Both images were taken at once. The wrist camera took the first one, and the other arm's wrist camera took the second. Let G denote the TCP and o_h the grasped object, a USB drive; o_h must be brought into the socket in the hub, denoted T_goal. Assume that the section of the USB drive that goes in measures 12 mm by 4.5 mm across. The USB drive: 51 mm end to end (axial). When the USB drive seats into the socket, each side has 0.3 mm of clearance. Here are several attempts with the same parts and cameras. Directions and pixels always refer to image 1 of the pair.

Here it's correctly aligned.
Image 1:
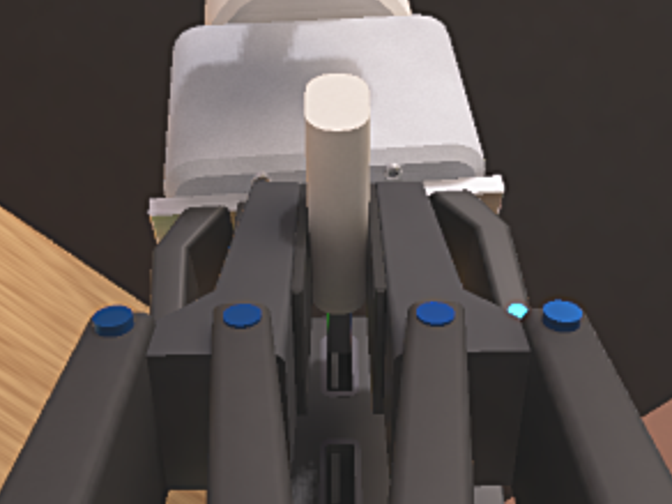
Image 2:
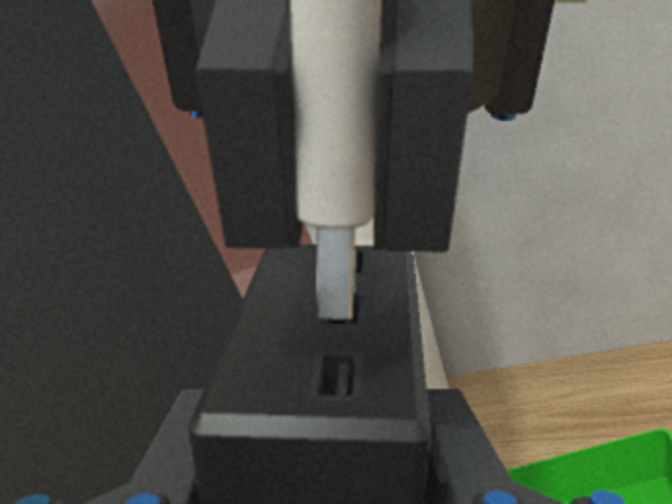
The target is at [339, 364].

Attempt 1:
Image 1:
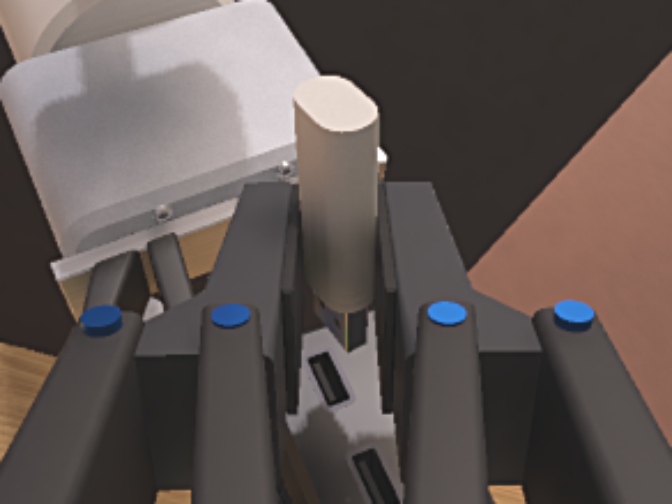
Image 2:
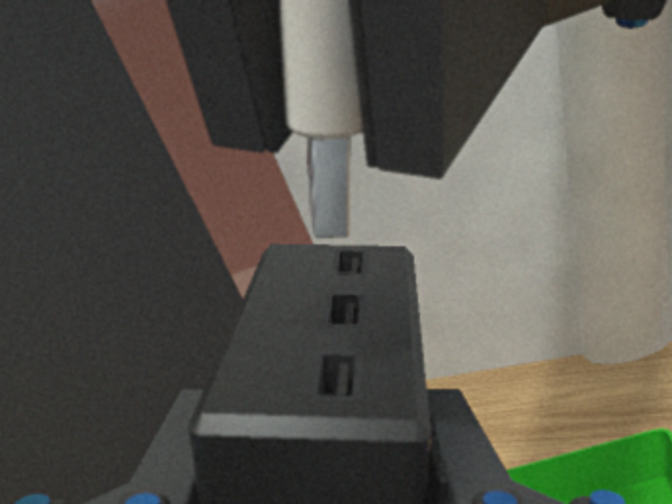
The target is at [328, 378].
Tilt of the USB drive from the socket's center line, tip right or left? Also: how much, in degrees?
2° right
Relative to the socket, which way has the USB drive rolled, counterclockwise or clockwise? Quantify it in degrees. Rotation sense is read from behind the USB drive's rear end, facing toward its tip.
9° counterclockwise
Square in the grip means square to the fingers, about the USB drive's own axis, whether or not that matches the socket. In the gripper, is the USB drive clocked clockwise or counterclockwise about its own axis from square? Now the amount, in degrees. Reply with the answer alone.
32° counterclockwise
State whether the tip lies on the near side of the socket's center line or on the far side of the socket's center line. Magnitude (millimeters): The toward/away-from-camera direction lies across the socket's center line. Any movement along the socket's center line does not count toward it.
1.4 mm to the near side
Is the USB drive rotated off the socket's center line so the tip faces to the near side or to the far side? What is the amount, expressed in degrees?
6° to the near side
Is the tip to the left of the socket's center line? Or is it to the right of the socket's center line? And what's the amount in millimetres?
2.1 mm right

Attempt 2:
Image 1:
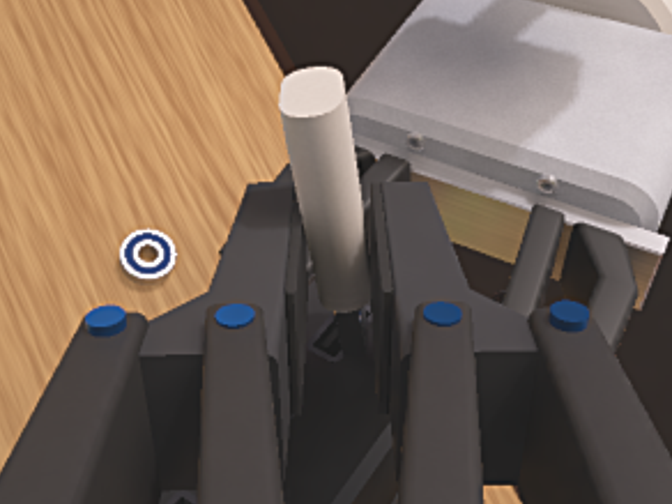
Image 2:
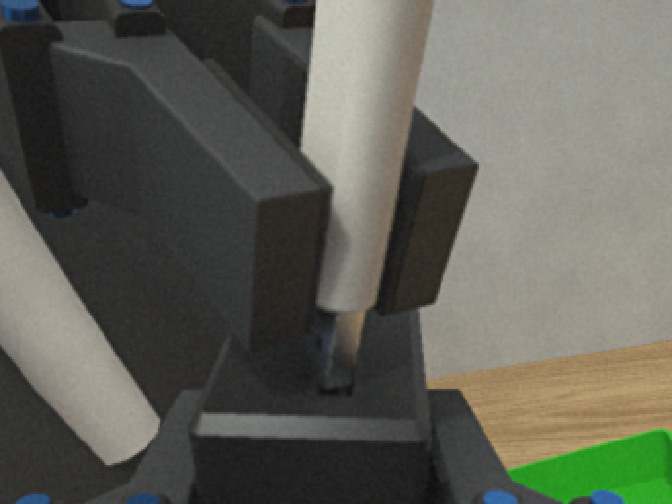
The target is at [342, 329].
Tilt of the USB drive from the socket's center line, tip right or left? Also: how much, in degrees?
7° right
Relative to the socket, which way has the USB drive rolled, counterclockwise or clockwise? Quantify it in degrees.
34° counterclockwise
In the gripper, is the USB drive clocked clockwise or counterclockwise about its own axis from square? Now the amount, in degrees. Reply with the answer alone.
0°
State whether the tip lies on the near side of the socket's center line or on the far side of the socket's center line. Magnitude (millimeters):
1.5 mm to the near side
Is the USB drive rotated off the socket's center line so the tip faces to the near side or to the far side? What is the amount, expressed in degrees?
5° to the near side
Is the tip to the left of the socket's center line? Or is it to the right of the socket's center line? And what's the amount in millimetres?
2.3 mm right

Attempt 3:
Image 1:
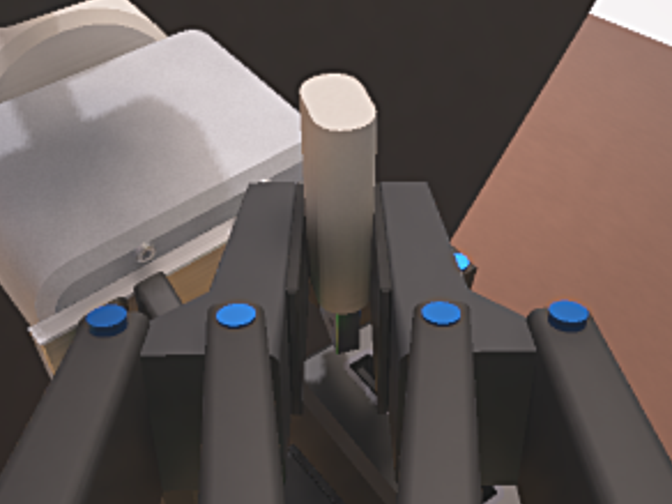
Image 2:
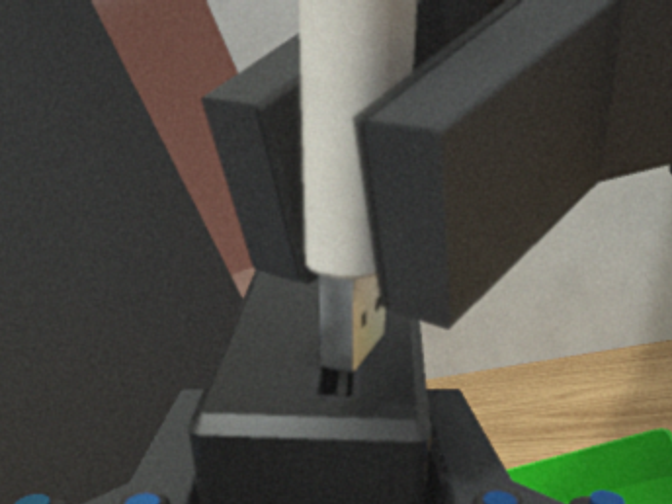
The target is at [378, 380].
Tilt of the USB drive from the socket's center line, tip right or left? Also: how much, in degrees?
0°
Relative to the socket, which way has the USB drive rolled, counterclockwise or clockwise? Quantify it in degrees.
19° clockwise
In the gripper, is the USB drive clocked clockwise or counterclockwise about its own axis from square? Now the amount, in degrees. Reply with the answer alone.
17° counterclockwise
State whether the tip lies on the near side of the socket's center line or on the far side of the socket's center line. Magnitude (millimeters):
5.5 mm to the far side
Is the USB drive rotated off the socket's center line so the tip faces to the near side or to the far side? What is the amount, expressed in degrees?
0°
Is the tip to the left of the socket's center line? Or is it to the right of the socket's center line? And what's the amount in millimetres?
7.6 mm left

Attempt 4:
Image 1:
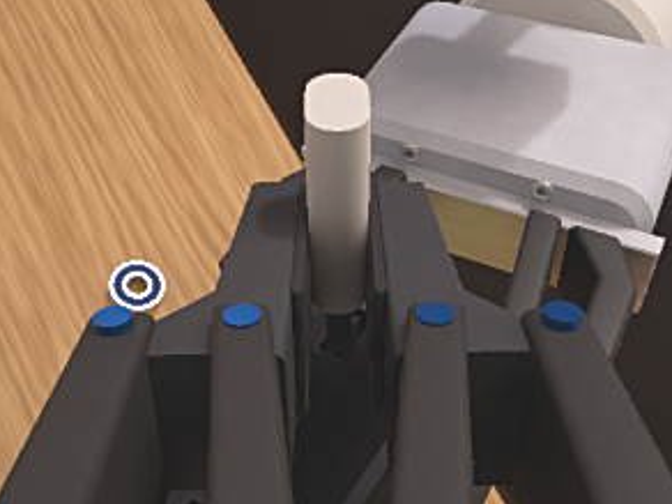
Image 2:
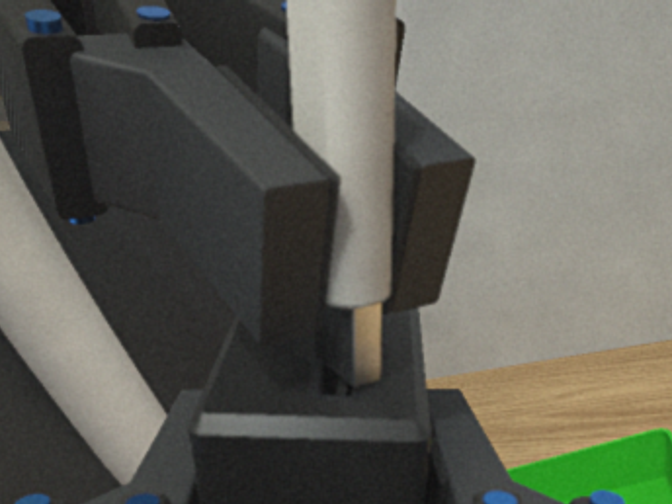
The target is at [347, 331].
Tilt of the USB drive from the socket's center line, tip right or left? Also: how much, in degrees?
0°
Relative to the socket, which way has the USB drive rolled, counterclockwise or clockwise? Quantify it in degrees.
33° counterclockwise
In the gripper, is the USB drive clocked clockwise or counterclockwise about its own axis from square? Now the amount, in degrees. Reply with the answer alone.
0°
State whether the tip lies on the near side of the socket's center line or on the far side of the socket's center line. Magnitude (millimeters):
0.2 mm to the far side
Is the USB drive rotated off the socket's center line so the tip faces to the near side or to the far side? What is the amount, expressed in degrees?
2° to the far side
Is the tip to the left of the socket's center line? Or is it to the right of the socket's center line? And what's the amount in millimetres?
1.6 mm left

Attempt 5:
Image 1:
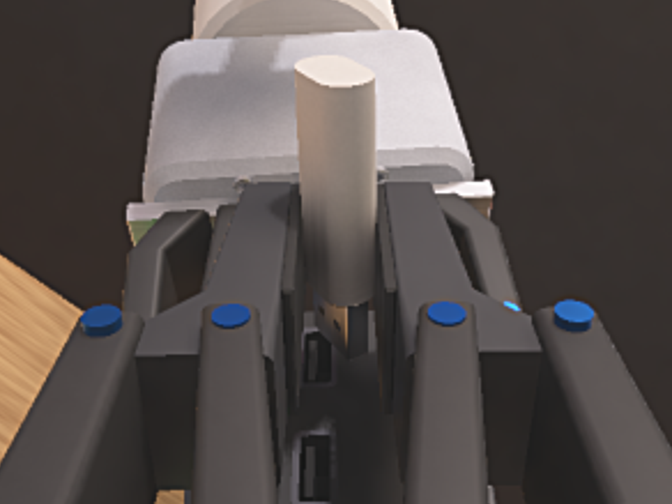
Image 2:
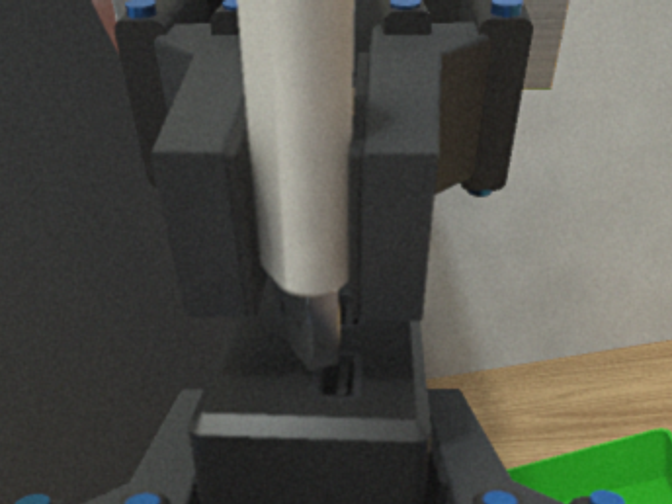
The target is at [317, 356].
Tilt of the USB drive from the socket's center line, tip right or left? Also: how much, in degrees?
0°
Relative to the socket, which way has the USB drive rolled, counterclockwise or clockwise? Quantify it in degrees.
31° counterclockwise
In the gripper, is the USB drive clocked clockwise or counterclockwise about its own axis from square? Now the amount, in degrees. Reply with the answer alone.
31° counterclockwise
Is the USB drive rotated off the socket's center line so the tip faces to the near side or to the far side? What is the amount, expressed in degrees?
8° to the near side
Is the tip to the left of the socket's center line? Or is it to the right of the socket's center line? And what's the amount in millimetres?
4.5 mm right
